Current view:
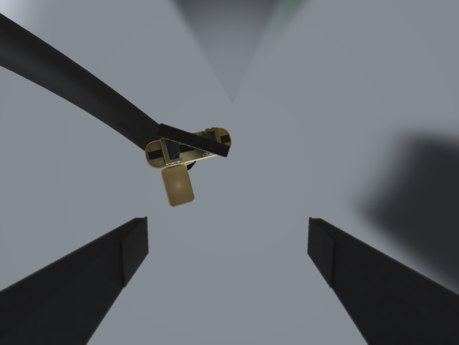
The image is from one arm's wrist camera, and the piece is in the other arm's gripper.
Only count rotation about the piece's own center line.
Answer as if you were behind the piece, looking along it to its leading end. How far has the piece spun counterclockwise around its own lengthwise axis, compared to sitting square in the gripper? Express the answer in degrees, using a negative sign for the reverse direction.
+30
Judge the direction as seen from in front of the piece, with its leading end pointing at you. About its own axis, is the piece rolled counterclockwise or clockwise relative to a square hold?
clockwise
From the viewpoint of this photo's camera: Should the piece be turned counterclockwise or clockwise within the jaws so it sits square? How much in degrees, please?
counterclockwise, 30°
